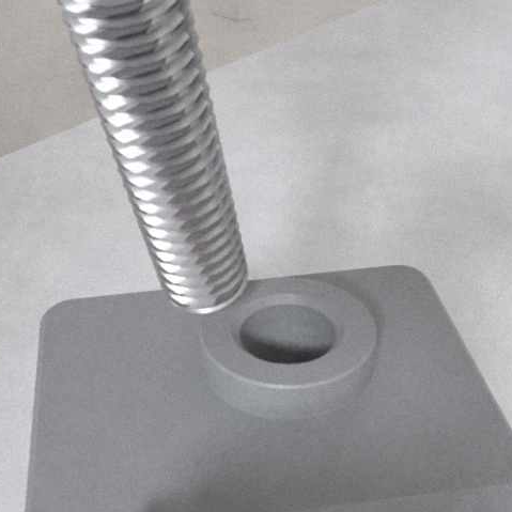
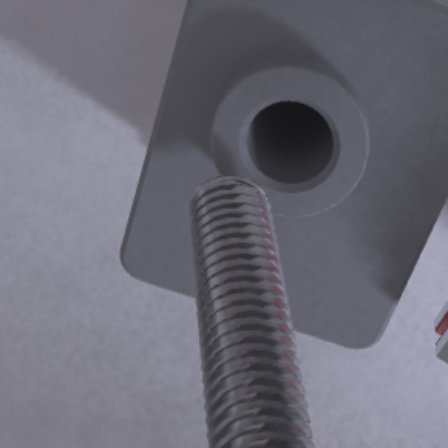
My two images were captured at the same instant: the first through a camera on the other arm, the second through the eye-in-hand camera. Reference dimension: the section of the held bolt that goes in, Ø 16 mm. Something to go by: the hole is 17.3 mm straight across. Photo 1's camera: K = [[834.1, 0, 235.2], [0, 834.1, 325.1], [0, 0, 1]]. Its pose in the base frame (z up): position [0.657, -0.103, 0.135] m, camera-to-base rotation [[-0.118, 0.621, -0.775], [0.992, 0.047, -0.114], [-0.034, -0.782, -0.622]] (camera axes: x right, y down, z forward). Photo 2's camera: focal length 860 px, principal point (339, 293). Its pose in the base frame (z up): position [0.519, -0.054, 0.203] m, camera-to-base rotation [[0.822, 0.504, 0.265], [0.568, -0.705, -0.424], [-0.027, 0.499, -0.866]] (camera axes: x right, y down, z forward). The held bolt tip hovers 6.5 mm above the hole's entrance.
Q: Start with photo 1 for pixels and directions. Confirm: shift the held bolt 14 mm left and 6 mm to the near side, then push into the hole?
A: Not yet. That move goes the wrong way. Tilt the held bolt's back end 7° right and 17° to the far side, pivoting on its tip. Shift the held bolt 14 mm right and 6 mm to the near side. Then guide it straight in.
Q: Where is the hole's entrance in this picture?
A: (287, 326)
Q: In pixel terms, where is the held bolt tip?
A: (205, 280)
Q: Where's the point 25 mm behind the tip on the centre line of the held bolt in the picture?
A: (177, 182)
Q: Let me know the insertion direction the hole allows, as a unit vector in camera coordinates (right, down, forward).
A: [0.03, 0.78, 0.62]
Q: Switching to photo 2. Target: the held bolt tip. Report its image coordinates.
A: (228, 205)
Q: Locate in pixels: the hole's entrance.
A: (289, 145)
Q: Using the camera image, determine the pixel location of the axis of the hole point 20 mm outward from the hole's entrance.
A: (280, 185)
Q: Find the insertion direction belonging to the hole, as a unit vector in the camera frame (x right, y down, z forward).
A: [0.03, -0.50, 0.87]
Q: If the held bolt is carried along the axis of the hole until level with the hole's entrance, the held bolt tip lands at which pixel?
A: (233, 192)
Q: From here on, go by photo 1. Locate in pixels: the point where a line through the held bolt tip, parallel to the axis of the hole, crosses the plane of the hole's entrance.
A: (207, 309)
